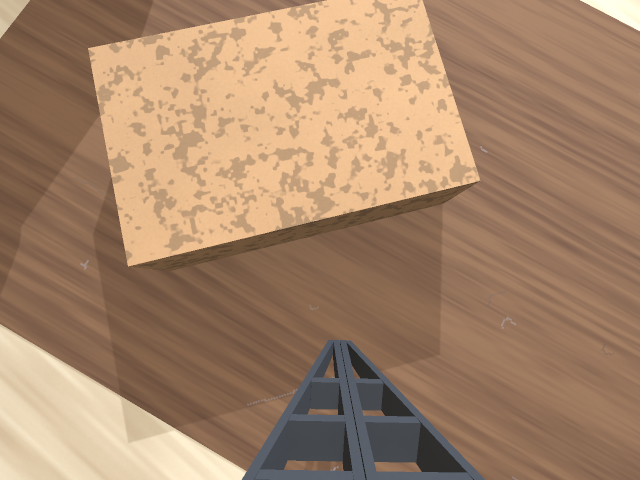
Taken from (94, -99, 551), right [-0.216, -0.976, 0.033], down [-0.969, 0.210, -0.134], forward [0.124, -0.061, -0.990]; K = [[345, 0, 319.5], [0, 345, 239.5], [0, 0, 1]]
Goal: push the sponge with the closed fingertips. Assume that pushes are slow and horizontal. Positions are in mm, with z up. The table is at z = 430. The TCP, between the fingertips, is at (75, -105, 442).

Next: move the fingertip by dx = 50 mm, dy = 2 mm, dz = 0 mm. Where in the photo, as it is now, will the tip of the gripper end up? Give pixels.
(296, 191)

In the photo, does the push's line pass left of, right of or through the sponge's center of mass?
Through it

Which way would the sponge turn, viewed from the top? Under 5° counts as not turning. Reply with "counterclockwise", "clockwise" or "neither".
neither
